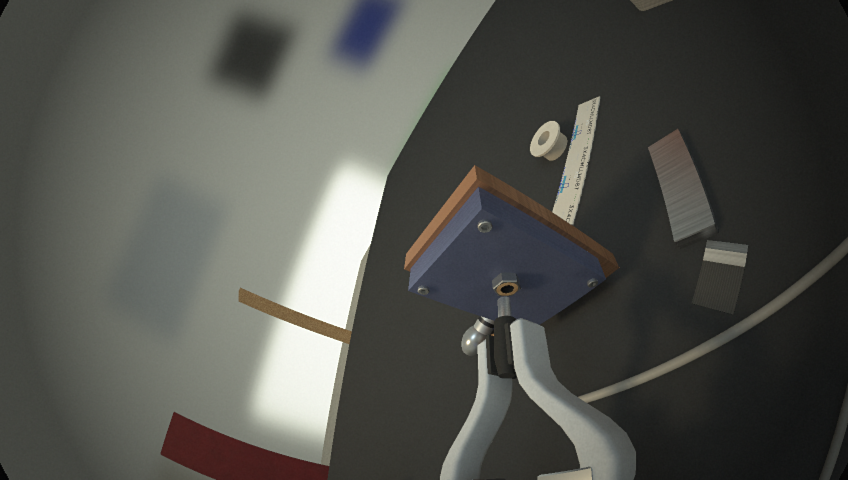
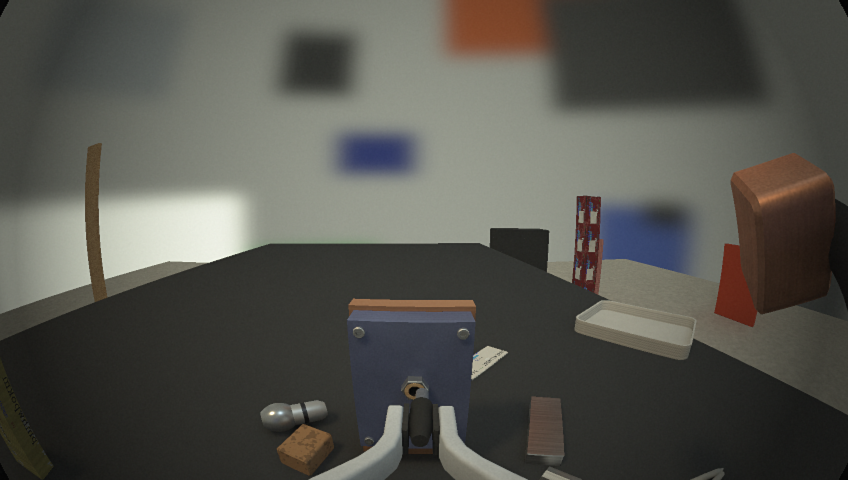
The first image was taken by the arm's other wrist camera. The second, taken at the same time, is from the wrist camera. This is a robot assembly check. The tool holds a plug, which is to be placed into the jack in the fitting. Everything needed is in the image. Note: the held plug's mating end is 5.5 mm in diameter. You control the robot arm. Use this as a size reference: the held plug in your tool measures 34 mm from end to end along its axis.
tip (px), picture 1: (504, 298)
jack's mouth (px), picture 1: (507, 289)
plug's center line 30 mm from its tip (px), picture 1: (506, 366)
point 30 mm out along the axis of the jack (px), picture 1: (514, 350)
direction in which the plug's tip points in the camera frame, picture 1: [0.12, -0.69, 0.72]
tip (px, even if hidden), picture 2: (422, 392)
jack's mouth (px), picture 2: (414, 391)
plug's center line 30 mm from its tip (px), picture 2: (420, 434)
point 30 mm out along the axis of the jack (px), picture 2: (413, 433)
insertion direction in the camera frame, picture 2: [0.00, -0.11, 0.99]
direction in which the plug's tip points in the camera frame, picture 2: [0.02, -0.05, 1.00]
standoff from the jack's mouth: 9.4 mm
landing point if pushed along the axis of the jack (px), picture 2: (422, 380)
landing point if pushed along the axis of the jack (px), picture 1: (501, 280)
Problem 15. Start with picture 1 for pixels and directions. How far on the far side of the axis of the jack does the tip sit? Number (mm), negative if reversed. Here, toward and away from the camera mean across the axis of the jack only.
-6.9
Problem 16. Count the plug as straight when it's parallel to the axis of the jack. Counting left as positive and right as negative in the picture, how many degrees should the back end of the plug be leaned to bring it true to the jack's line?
-3°
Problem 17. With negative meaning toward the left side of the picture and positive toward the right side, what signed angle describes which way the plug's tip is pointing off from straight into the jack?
+3°
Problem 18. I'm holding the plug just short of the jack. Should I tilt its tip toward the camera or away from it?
Toward the camera.
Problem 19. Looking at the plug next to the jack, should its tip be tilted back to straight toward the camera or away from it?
Its tip should be tilted back toward the camera.
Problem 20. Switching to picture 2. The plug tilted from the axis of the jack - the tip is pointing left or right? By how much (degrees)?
right, 1°
